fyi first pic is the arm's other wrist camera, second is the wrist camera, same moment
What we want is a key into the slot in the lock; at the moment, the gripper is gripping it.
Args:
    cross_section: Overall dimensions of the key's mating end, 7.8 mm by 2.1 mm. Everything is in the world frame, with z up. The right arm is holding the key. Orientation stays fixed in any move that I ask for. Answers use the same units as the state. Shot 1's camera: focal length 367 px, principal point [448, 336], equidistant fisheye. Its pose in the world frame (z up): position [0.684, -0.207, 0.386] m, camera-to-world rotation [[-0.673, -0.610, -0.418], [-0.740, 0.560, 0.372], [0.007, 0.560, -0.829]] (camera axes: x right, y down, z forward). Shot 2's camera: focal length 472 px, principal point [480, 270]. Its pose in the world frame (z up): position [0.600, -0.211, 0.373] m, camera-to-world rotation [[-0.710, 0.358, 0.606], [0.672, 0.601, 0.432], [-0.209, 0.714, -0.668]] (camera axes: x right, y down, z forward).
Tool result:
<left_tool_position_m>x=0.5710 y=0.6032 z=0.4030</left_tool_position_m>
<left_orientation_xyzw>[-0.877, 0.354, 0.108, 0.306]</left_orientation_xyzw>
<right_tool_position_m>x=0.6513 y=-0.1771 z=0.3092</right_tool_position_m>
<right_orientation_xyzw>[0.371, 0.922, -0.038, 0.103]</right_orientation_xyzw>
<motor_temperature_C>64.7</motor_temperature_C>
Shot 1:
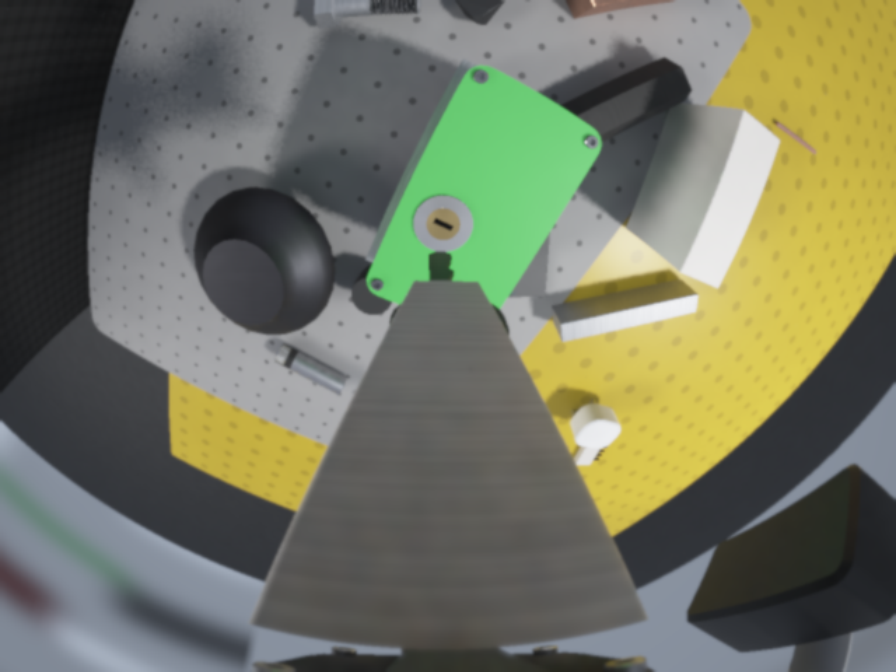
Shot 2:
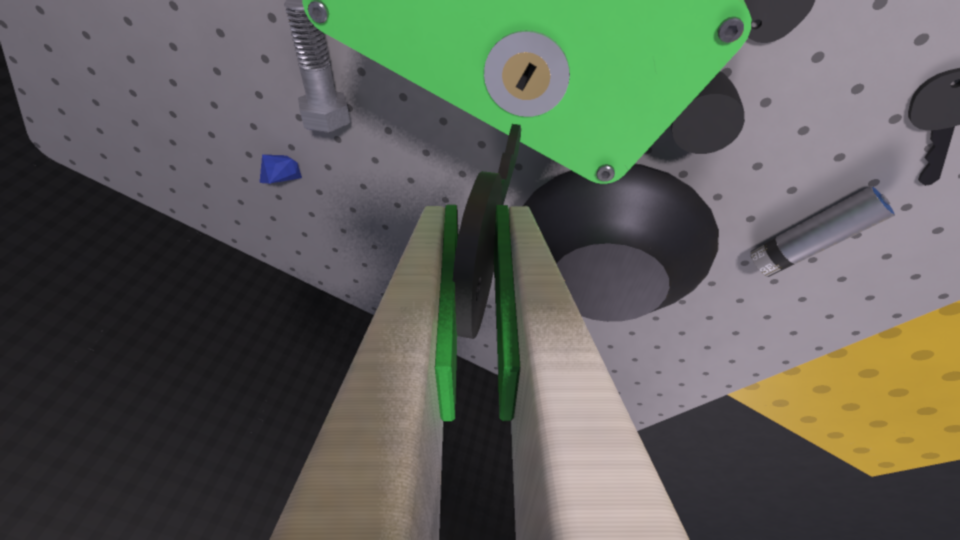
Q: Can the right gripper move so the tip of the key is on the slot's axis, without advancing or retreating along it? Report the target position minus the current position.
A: x=0.0007 y=-0.0021 z=0.0000
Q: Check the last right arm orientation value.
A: [0.371, 0.922, -0.038, 0.103]
